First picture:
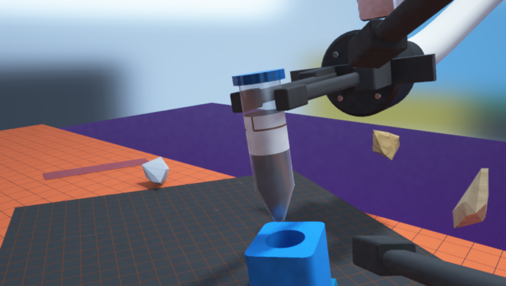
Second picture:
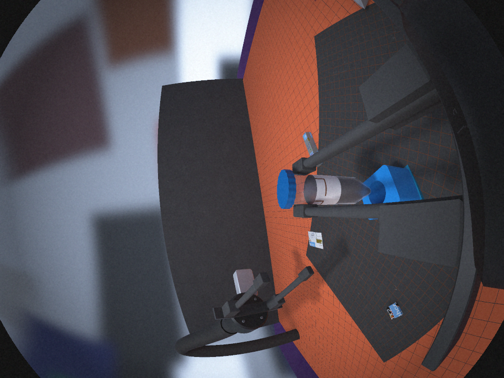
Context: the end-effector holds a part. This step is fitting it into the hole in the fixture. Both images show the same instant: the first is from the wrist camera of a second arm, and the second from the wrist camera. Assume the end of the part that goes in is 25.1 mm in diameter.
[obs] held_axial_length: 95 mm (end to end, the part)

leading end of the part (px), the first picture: (279, 220)
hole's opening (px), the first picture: (284, 238)
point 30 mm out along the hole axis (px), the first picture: (278, 194)
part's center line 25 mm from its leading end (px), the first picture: (274, 183)
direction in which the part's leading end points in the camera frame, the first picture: [0.15, 0.97, 0.21]
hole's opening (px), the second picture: (376, 193)
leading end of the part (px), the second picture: (369, 190)
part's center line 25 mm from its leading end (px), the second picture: (351, 190)
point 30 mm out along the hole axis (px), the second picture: (356, 193)
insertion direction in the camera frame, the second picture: [0.99, 0.02, 0.13]
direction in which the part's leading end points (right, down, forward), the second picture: [0.99, 0.02, 0.13]
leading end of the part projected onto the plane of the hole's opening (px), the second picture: (376, 191)
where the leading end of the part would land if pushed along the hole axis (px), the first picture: (281, 238)
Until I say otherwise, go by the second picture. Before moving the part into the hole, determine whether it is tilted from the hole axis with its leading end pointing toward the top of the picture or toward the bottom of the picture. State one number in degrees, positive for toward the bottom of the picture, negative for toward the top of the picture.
0
